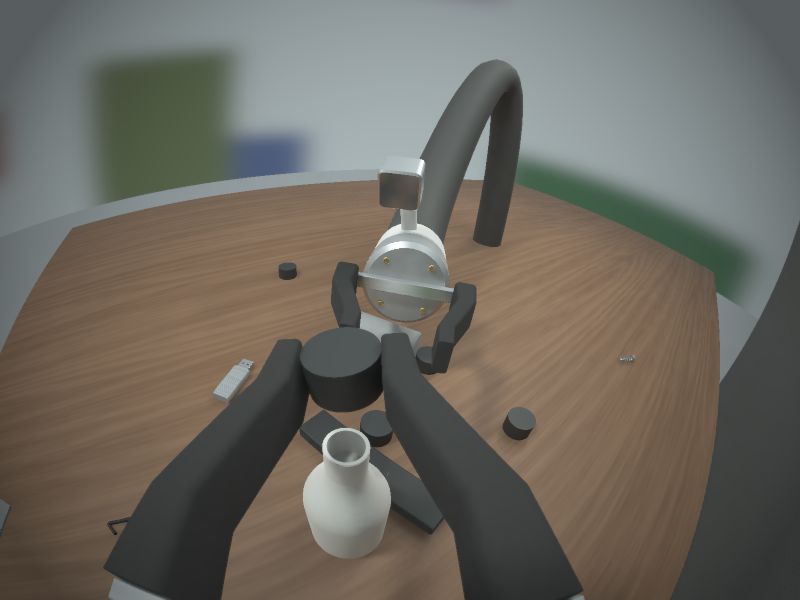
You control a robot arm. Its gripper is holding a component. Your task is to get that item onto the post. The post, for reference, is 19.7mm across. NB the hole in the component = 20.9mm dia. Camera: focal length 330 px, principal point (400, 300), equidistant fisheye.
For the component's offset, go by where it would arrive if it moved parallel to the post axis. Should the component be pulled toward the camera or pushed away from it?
pulled
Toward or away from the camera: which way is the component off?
Away from the camera
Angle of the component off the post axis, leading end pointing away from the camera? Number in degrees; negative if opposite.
-3
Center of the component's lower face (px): (346, 385)
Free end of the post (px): (346, 446)
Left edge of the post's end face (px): (322, 445)
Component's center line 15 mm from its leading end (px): (340, 349)
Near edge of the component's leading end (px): (346, 413)
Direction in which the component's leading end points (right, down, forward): [0.04, 0.88, 0.48]
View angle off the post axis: 33 degrees
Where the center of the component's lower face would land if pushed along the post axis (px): (346, 442)
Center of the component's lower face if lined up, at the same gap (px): (346, 388)
